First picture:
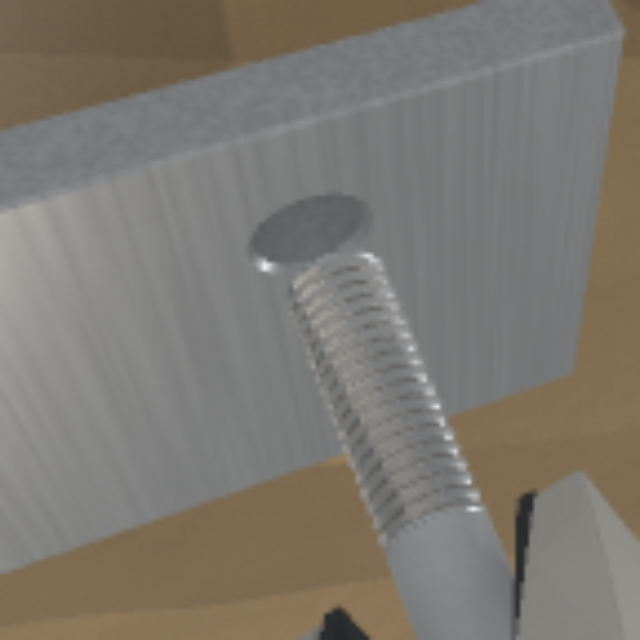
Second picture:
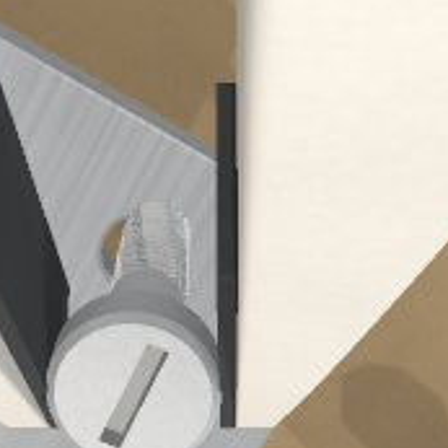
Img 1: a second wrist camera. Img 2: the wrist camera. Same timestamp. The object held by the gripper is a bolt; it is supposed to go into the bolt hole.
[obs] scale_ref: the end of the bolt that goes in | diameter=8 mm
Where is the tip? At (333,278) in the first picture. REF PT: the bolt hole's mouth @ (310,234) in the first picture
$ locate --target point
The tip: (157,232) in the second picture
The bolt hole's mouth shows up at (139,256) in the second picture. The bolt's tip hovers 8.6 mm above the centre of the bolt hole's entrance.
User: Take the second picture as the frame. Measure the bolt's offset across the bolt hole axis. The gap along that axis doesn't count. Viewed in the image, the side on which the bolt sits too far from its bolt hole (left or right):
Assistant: Right
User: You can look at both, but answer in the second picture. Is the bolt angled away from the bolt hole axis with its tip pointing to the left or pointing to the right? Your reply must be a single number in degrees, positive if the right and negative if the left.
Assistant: 0
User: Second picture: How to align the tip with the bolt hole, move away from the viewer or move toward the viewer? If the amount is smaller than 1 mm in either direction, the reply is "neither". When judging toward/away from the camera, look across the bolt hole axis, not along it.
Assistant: Away
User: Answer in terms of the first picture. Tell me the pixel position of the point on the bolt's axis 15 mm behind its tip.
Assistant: (400,444)
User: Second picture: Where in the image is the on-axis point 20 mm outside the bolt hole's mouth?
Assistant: (128,317)
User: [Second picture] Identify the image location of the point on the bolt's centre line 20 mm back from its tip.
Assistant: (148,295)
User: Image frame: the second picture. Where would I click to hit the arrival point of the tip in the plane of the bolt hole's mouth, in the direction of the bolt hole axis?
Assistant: (161,209)
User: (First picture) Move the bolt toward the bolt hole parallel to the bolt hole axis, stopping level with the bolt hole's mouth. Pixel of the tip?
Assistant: (298,191)
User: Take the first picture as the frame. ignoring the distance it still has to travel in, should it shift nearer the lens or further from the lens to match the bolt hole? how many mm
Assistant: further from the lens, 7 mm
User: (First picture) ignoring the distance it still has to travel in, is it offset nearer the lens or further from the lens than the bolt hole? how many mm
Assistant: nearer the lens, 7 mm
